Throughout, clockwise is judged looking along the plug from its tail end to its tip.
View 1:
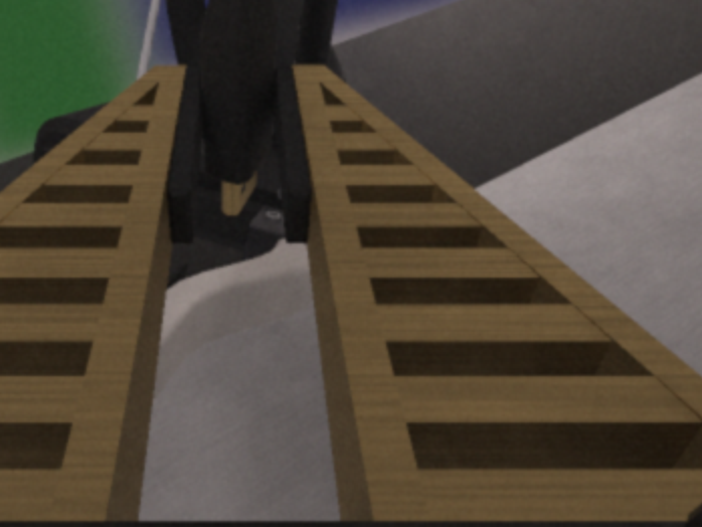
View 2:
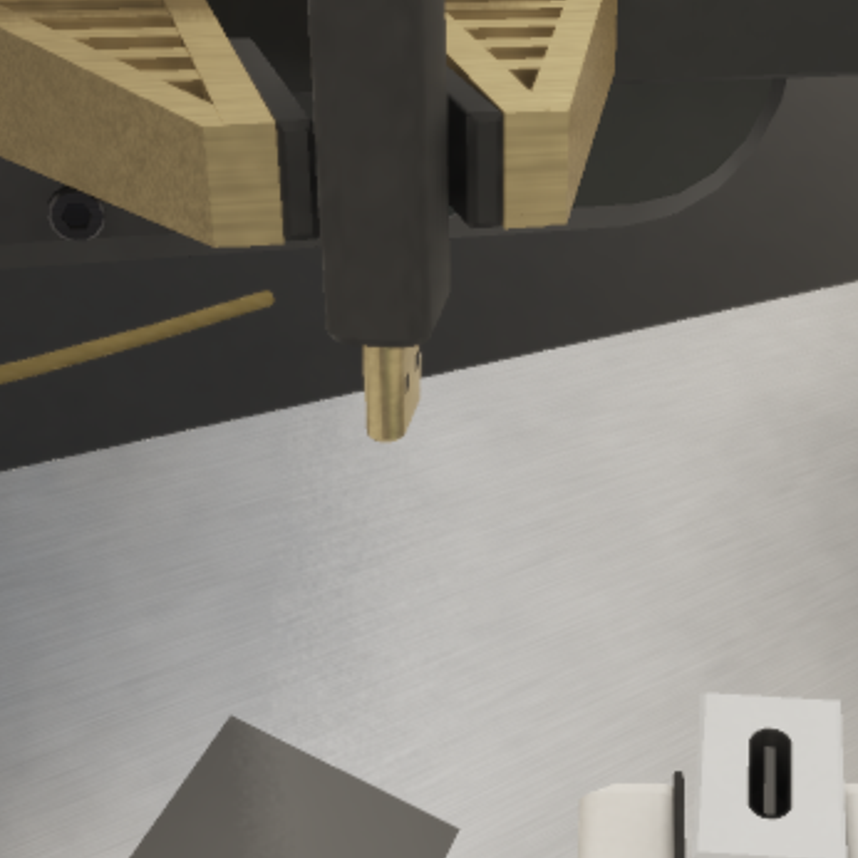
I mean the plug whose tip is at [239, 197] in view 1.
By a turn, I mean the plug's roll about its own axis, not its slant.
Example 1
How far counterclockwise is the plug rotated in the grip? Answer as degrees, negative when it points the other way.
-23
